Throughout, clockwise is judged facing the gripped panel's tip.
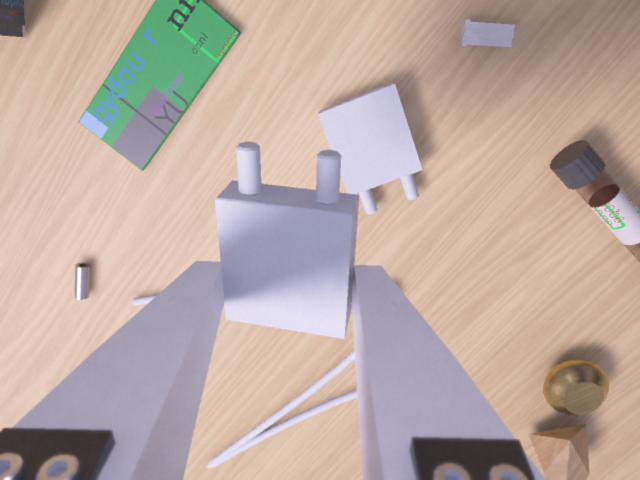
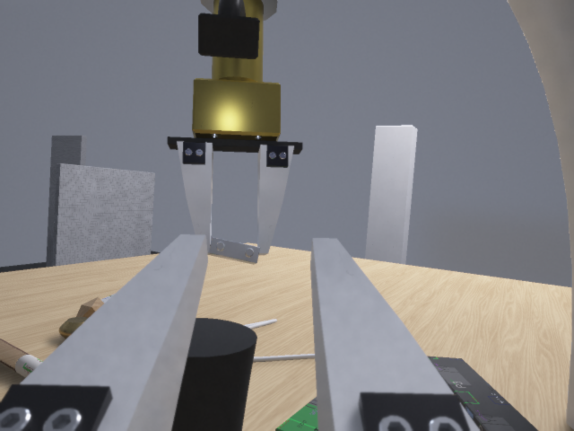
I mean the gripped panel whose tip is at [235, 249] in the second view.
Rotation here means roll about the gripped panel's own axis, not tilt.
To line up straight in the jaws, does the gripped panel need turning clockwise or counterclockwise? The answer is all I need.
counterclockwise
